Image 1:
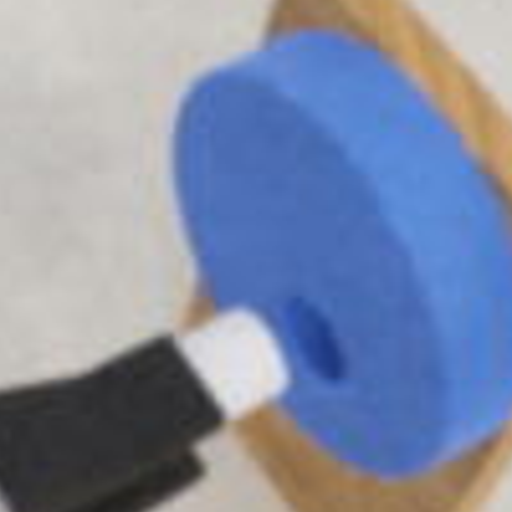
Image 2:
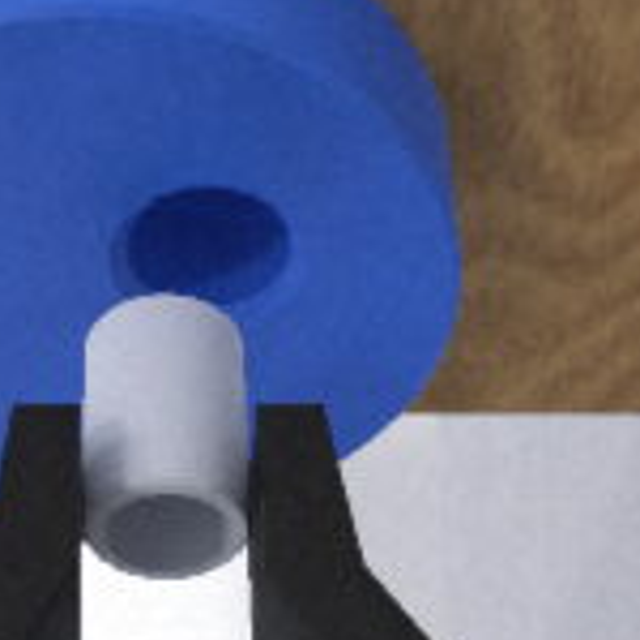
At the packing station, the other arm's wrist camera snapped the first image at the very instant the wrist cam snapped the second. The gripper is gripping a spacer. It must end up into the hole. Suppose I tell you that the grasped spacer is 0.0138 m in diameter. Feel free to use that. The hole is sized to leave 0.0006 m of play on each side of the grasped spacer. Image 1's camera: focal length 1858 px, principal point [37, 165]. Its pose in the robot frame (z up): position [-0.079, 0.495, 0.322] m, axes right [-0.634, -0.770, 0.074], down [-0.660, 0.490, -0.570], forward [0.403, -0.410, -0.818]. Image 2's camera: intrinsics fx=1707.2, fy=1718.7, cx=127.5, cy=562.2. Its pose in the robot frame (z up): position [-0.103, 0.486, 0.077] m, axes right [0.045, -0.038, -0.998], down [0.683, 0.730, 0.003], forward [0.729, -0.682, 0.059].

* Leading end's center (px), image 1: [257, 350]
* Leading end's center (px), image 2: [163, 351]
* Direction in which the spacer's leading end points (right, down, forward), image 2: [0.00, -0.81, 0.59]
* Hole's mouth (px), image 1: [308, 343]
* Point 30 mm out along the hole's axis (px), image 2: [206, 532]
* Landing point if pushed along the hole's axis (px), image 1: [307, 323]
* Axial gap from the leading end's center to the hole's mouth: 9.3 mm
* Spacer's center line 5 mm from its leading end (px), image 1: [230, 365]
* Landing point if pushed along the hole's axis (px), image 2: [166, 273]
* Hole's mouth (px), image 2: [207, 261]
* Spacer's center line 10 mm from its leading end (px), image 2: [165, 439]
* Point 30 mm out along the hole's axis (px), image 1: [144, 431]
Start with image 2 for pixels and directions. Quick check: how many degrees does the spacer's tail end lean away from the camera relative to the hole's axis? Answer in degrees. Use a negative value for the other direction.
-0.7
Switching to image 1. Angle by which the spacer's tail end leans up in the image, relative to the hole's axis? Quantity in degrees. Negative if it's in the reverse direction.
-1.2
